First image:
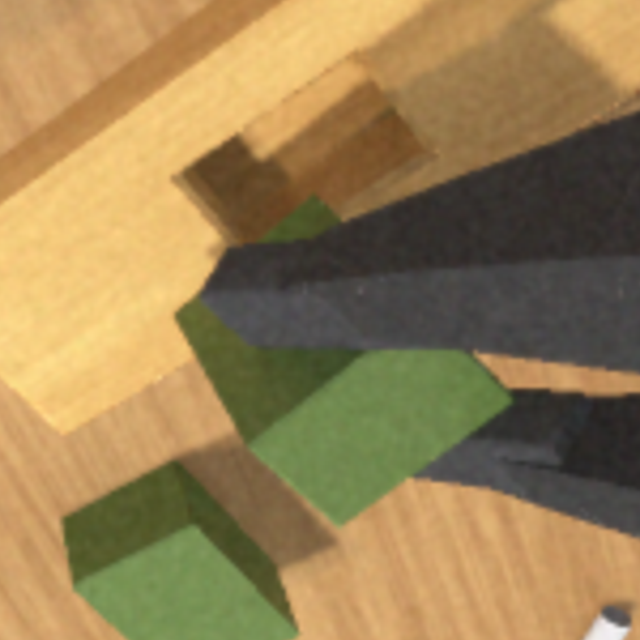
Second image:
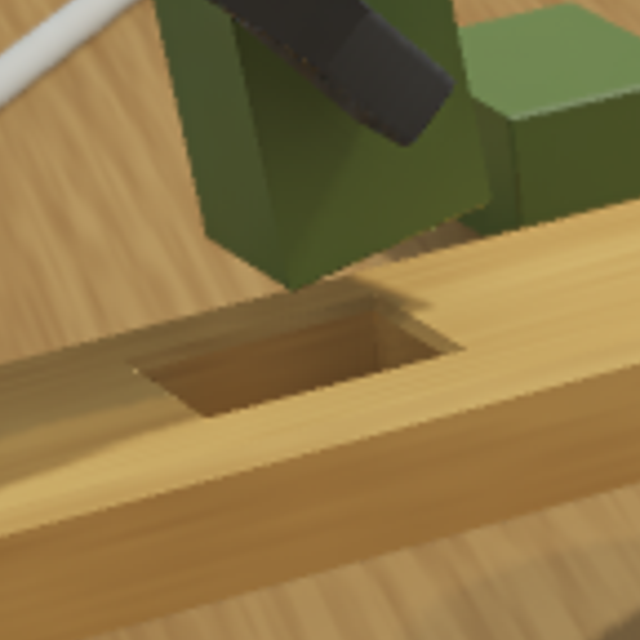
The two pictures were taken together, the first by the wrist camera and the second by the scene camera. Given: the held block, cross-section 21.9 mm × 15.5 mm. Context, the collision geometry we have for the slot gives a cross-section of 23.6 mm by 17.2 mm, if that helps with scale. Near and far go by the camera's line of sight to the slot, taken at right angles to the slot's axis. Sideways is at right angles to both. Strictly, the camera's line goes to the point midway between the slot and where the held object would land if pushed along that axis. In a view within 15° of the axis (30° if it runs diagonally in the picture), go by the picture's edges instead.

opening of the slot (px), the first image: (303, 166)
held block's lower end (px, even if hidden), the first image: (280, 291)
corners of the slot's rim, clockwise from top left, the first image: (180, 177), (357, 57), (429, 155), (255, 263)
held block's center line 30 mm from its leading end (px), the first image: (374, 415)
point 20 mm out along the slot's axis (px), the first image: (353, 255)
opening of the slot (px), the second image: (293, 354)
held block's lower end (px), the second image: (349, 223)
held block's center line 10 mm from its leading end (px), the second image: (329, 128)
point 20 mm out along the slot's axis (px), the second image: (268, 146)
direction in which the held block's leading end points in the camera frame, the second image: [0.15, 0.87, 0.48]
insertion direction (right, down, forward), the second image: [0.09, 0.94, 0.34]
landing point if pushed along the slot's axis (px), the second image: (358, 302)
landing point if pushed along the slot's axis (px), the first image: (264, 257)
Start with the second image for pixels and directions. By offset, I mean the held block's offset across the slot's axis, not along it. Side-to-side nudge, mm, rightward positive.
-6 mm
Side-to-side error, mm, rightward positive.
6 mm
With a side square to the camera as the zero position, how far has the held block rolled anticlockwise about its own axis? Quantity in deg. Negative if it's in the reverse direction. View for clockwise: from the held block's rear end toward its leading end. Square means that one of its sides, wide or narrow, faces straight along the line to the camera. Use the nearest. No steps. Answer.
26
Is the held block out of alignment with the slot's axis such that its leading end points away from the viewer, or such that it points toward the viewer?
away
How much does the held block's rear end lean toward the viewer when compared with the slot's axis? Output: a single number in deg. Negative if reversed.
8
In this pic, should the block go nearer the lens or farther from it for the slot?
Nearer
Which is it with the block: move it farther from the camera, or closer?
Move it closer to the camera, 12 mm.
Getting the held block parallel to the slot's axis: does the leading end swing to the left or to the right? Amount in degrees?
left, 5°
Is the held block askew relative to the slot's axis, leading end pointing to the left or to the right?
right
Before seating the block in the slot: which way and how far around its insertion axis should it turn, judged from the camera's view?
clockwise 5°
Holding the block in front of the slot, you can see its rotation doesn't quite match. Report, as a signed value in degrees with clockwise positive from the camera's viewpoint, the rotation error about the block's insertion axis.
-5 degrees
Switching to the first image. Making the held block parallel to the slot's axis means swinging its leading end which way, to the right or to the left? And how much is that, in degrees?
right, 6°
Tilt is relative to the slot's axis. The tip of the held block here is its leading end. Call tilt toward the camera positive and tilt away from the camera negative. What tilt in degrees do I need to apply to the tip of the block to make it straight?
+7°
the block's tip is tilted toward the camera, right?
no
